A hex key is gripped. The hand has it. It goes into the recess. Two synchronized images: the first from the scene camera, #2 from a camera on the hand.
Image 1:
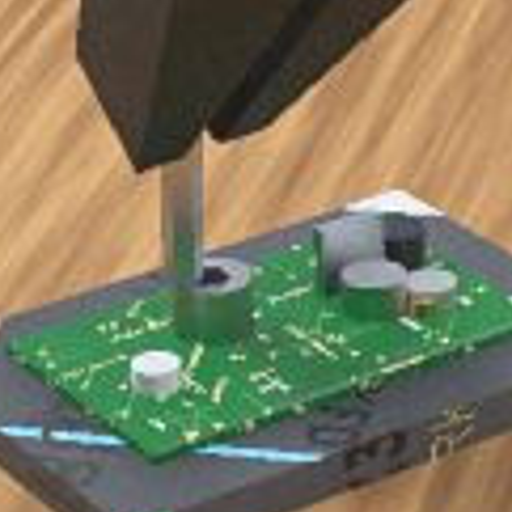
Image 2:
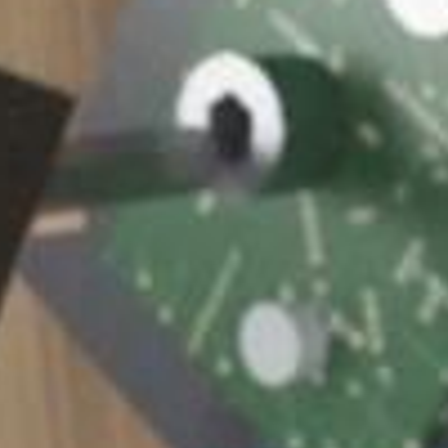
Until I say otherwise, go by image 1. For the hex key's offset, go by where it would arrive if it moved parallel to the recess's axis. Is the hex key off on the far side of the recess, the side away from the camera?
No

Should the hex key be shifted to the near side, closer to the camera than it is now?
No

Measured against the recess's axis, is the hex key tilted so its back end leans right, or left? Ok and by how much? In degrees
right, 2°

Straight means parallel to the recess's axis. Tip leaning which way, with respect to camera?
Away from the camera.

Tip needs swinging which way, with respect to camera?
Toward the camera.
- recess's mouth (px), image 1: (211, 276)
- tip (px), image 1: (183, 278)
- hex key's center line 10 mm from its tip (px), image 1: (182, 204)
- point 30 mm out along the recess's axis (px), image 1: (198, 44)
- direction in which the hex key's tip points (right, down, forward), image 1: [0.02, 0.86, 0.51]
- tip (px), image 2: (198, 156)
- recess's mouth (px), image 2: (228, 128)
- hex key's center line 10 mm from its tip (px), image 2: (94, 172)
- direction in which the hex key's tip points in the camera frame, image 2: [0.57, -0.10, 0.81]
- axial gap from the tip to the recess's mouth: 0 mm
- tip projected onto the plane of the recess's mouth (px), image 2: (201, 156)
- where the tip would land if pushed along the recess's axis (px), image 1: (183, 280)

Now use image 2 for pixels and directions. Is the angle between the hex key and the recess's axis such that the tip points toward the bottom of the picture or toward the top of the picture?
up

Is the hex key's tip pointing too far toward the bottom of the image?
No

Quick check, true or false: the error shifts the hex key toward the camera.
False

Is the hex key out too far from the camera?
Yes

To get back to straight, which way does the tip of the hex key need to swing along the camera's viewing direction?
Toward the camera

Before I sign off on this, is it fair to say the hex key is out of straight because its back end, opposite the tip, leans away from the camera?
No

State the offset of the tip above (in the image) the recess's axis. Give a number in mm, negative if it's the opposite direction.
-2

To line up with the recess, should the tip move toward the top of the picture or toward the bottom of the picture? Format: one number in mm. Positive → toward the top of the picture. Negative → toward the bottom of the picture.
2
